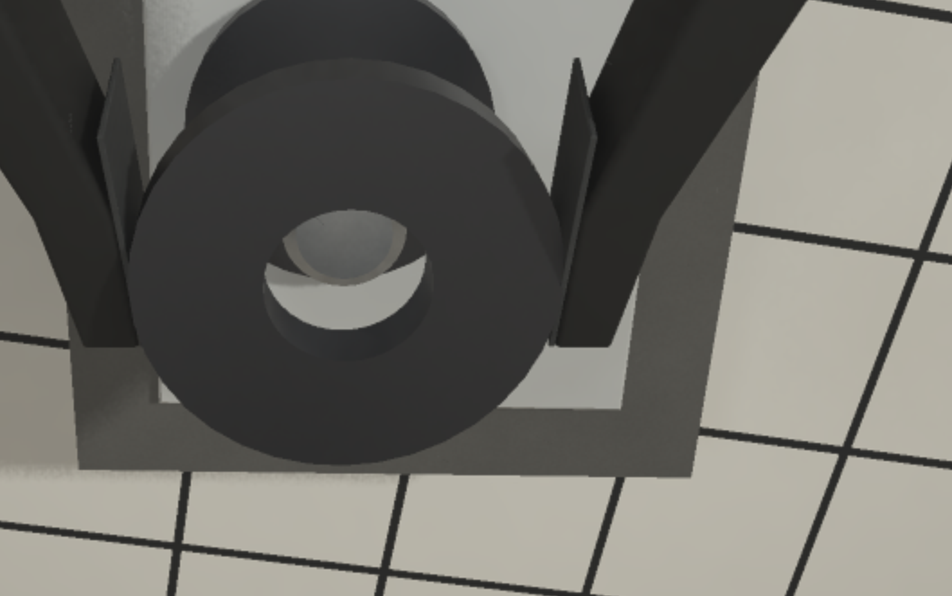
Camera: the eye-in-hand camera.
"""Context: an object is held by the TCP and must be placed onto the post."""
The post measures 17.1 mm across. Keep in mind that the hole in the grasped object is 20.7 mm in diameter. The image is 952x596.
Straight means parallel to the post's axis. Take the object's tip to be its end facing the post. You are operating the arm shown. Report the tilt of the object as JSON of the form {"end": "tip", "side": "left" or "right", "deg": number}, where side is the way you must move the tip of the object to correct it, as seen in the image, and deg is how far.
{"end": "tip", "side": "right", "deg": 3}
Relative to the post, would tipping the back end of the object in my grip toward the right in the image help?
No
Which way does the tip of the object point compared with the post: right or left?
Left
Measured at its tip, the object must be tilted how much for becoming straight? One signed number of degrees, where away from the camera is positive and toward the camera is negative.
+4°
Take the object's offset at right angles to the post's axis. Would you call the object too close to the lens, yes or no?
Yes
